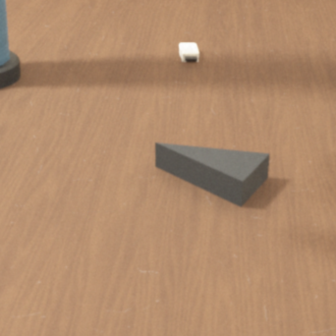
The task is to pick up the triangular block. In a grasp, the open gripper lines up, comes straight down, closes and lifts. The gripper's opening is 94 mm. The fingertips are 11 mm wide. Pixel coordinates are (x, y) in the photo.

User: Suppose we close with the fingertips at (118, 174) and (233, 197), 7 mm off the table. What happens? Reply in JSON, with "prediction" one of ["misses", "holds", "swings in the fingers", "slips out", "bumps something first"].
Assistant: {"prediction": "bumps something first"}
